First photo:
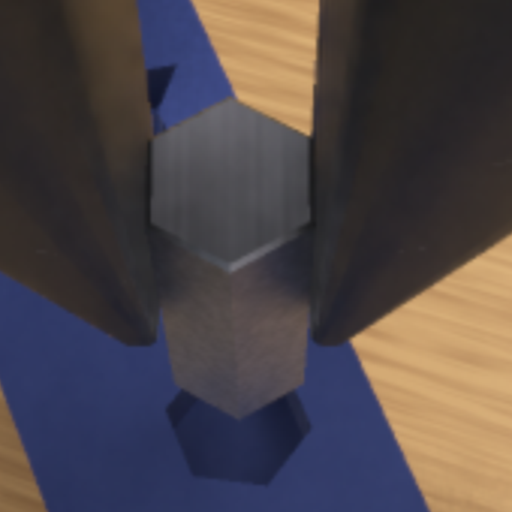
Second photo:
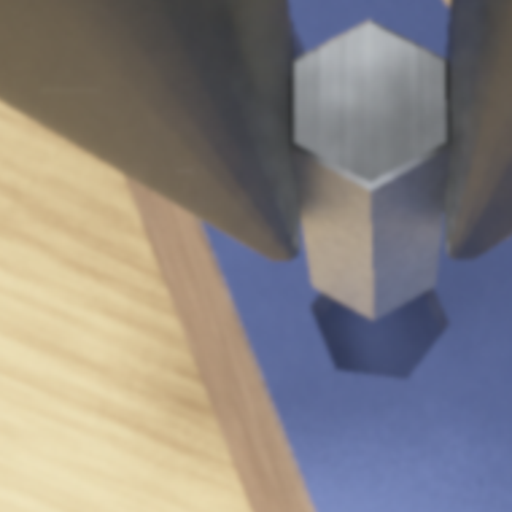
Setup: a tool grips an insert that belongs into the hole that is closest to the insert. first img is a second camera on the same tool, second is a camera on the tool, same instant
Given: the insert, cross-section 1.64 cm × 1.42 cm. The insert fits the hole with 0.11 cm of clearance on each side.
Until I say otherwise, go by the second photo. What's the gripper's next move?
Roll the insert 22.4° anticlockwise, as seen from its tail end. Then guide it straight in.
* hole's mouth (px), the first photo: x=238, y=418
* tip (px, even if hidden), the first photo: x=239, y=349
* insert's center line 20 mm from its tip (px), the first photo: x=235, y=286
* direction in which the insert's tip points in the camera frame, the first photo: [0.03, 0.36, 0.93]
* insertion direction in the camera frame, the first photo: [0.03, 0.36, 0.93]
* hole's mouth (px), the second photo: x=379, y=315
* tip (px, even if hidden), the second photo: x=373, y=253
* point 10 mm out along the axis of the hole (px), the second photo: x=379, y=294
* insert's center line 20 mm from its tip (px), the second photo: x=372, y=196
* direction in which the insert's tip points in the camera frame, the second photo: [0.02, 0.34, 0.94]
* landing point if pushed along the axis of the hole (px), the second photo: x=375, y=314
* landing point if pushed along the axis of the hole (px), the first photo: x=242, y=418
